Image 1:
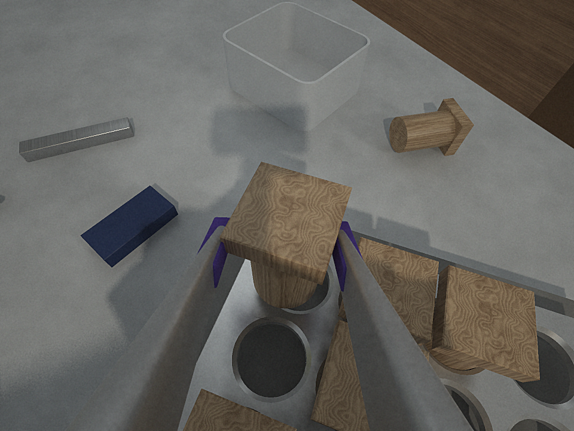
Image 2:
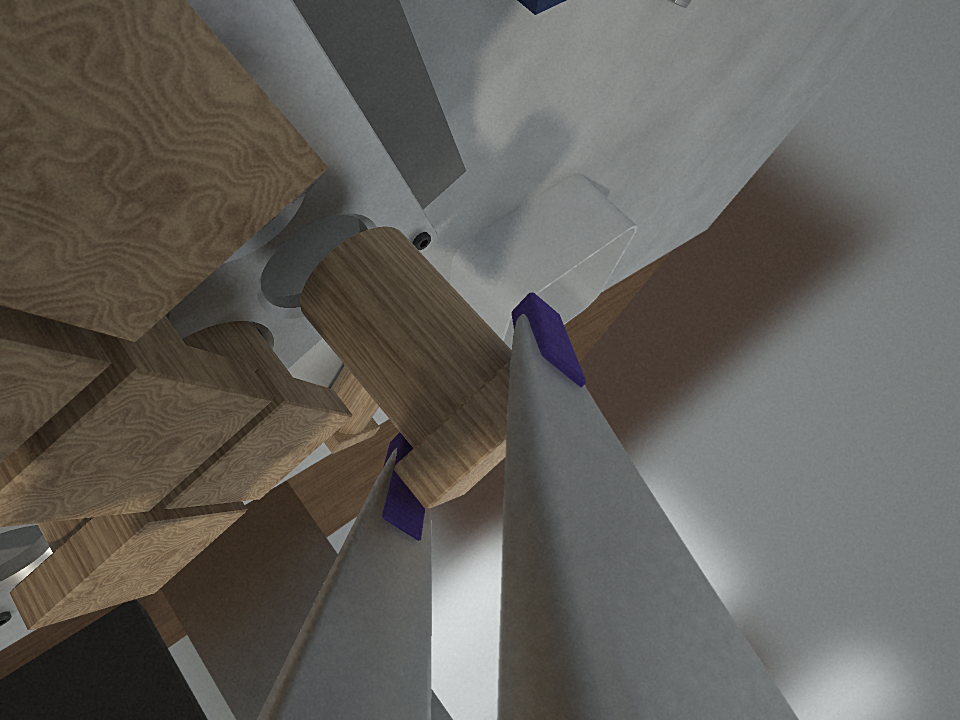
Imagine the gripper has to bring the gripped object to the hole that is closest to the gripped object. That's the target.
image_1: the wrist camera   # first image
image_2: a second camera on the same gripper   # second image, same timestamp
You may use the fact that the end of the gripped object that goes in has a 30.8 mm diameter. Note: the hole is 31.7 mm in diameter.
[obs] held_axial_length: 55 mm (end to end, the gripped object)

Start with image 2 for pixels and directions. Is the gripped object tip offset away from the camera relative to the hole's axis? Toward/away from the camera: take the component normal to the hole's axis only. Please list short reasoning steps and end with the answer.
Image 2: leading end at (356, 276), hole at (322, 269)
Image 1: leading end at (285, 276), hole at (299, 278)
Let g be the gap along the axis, d the offset away from image 2's camera, and s the offset to the right in image 2
s ≈ 5.2 mm
In image 2 it looks 6.1 mm out along the axis: 0.84 g + 0.54 d - 0.01 s = 6.1
In image 1 it looks -0.1 mm out along the axis: 0.37 g + 0.9 d + 0.25 s = -0.1
Solving: g = 11.3 mm, d = -6.2 mm
Answer: No
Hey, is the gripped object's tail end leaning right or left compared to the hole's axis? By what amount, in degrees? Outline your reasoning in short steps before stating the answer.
Leading end at (356, 276)
50 mm back along its center line: (492, 431)
If it were straight, that would be at (489, 433)
The difference has a component of 3.6 px right
At about 4.58 px/mm, that's 3.6 / 4.58 = 0.8 mm
Its tail end leans asin(0.8 / 50) = 1° that way, so its leading end points left
Answer: 1° right
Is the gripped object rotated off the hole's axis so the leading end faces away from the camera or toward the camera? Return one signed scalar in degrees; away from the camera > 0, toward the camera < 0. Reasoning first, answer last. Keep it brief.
If it were straight, the gripped object would be seen about 60° from end-on
It's seen about 61° from end-on
Its tail end leans 61 - 60 = 1° away from the camera, so its leading end points toward the camera
Answer: -1
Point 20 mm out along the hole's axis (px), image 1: (302, 262)
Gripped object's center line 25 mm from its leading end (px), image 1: (287, 251)
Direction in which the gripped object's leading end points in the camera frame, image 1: [-0.03, 0.56, 0.83]
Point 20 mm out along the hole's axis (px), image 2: (368, 323)
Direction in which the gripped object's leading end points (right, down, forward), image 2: [-0.65, -0.72, 0.23]
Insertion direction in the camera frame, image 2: [-0.64, -0.72, 0.26]
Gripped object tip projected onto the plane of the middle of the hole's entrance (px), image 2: (329, 245)
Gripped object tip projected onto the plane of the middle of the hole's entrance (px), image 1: (284, 284)
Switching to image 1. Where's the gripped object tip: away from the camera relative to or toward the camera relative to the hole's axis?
Toward
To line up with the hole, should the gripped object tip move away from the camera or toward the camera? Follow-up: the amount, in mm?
4.2 mm away
